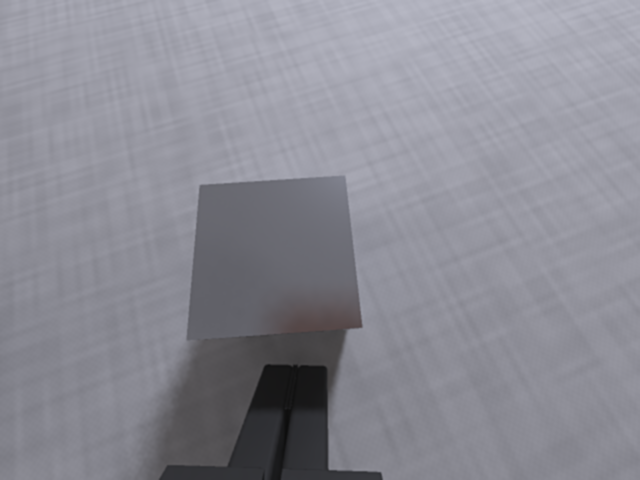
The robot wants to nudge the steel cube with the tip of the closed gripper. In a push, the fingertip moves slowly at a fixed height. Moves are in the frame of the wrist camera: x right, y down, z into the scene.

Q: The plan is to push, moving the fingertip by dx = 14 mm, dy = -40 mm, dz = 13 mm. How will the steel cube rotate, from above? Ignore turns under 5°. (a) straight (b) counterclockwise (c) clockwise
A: b

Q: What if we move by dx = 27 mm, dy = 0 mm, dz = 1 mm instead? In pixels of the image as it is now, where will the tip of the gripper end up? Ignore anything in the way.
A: (367, 388)
